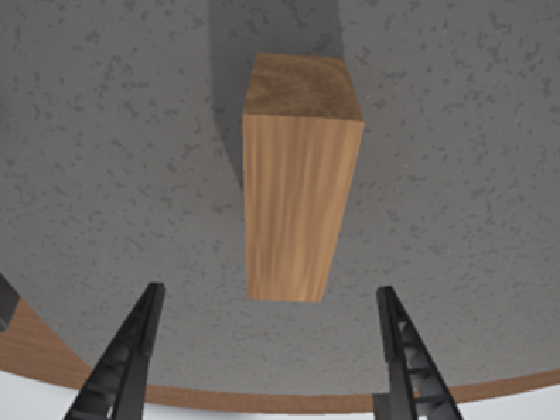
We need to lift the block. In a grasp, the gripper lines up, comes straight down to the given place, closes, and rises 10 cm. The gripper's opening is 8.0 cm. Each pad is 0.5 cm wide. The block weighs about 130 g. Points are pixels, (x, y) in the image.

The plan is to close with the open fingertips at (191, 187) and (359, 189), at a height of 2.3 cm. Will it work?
Yes
